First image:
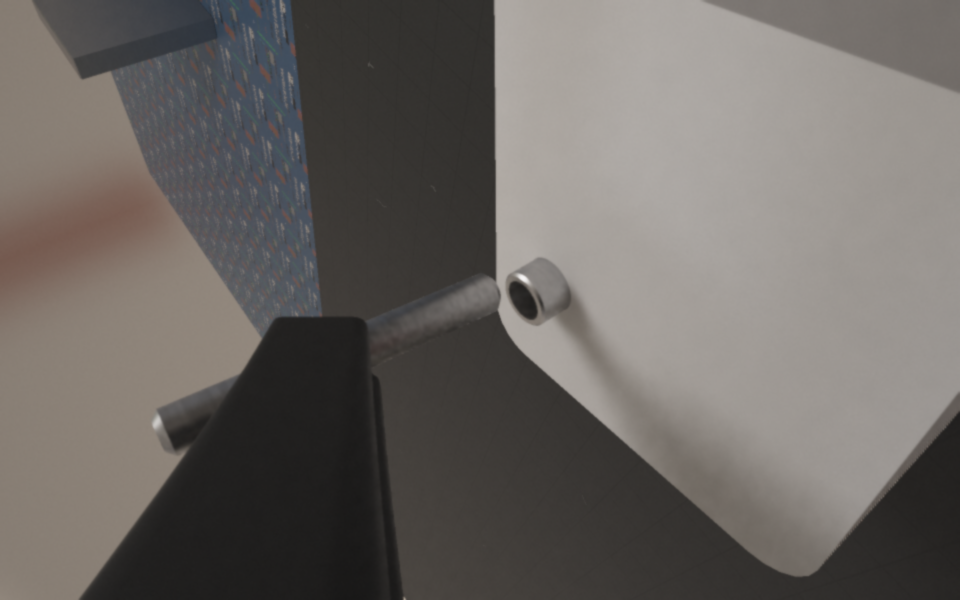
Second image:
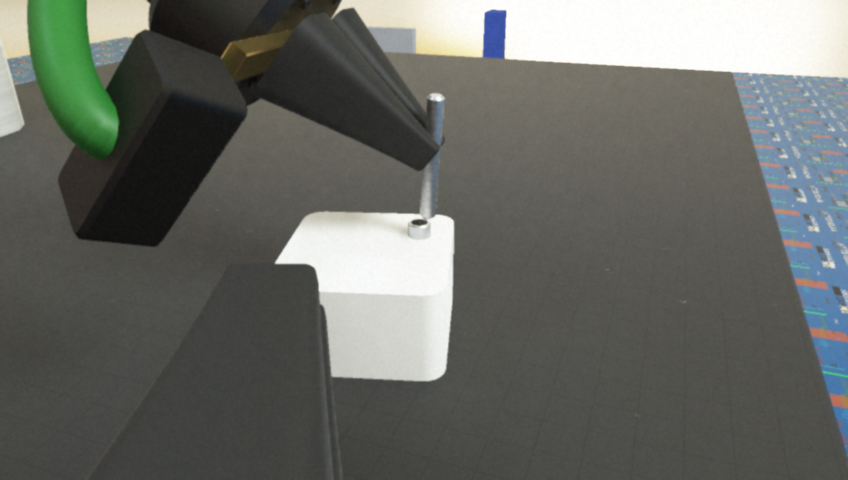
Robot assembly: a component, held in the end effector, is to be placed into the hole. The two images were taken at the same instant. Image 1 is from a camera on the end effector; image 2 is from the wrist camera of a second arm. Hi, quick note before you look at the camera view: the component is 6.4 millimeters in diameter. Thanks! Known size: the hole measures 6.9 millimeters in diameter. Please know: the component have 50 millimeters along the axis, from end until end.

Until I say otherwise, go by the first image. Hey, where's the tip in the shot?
(492, 290)

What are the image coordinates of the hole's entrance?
(523, 300)

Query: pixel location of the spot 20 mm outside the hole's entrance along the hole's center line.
(417, 364)

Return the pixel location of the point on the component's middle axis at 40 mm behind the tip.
(238, 401)

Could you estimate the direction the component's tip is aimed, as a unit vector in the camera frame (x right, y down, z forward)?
[0.82, -0.36, 0.44]

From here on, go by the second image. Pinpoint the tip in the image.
(427, 217)

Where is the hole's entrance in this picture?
(419, 222)

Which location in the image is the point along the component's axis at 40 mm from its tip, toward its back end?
(434, 121)

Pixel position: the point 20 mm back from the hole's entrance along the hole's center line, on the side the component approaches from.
(419, 175)

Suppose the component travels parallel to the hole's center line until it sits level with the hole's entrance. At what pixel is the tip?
(427, 224)

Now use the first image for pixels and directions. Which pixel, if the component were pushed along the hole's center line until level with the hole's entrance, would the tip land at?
(508, 280)

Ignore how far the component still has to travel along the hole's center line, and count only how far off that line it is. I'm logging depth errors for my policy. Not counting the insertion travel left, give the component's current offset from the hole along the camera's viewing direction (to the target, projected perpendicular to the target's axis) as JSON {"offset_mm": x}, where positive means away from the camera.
{"offset_mm": 0.7}

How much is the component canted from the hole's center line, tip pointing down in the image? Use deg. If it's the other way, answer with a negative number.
6

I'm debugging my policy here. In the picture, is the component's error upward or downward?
Upward

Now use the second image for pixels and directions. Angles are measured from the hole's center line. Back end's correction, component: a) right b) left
b

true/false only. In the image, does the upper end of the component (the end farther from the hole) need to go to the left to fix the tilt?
true
